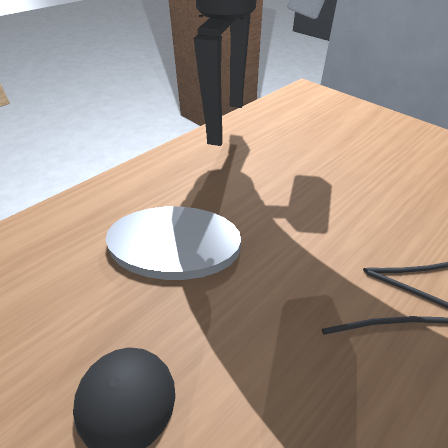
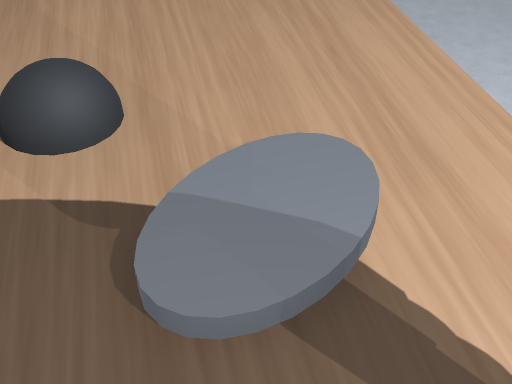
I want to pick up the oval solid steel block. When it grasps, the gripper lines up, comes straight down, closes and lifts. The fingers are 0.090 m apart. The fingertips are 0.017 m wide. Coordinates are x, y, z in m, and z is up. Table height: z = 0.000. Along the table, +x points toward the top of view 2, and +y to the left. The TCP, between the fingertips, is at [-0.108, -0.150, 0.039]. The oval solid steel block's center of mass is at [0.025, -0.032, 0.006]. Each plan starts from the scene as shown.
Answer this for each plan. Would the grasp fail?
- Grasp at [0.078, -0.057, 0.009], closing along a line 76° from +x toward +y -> Yes.
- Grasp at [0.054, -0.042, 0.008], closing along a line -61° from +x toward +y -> Yes.
